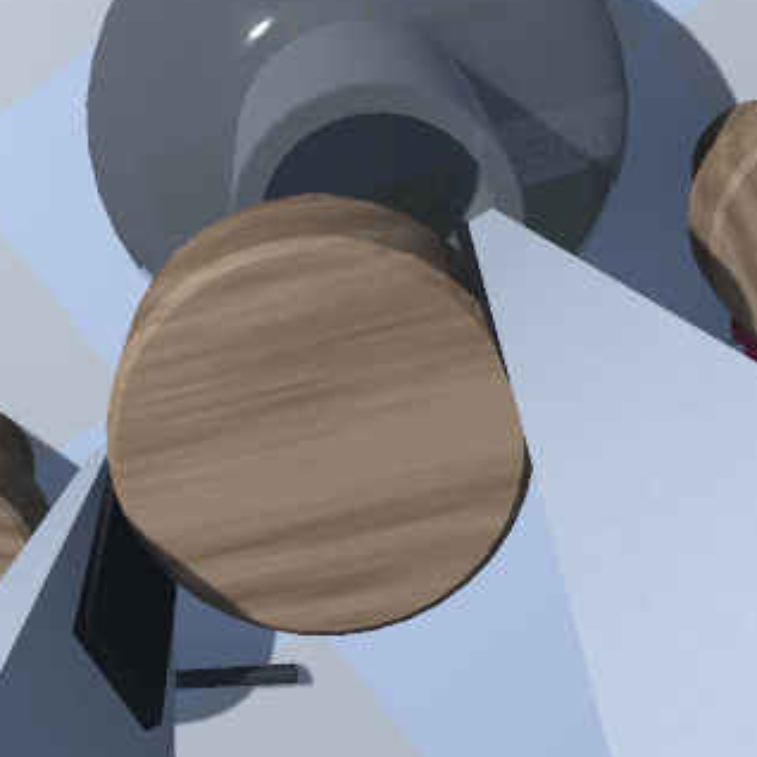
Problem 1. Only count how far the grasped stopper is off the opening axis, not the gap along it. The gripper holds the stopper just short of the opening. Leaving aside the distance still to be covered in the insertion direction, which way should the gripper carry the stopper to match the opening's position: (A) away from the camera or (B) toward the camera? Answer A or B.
B
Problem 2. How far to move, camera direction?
3.3 mm toward the camera.
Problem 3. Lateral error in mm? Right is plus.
-7.4 mm
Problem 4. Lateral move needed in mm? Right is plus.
7.4 mm
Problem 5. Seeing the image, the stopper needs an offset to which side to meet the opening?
The right
